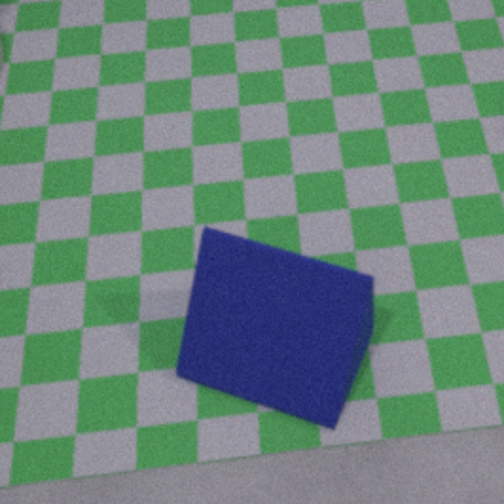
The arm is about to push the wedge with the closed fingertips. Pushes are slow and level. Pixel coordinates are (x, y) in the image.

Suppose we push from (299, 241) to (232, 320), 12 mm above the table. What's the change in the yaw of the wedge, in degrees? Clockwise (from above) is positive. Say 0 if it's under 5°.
-39
